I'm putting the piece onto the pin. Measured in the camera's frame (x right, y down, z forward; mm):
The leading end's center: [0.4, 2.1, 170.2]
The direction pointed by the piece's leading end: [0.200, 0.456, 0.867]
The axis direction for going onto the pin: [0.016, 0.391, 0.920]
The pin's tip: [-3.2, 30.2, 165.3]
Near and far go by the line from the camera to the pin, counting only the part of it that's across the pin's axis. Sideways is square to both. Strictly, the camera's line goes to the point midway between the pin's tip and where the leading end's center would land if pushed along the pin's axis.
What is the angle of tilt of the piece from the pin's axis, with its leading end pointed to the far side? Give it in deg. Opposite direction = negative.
-6

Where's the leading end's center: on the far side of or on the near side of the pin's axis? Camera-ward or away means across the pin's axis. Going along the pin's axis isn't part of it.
Far side

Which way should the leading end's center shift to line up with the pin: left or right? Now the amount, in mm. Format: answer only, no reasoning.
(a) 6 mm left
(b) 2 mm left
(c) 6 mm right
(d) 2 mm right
a

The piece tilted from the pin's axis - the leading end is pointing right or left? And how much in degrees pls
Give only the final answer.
10° right
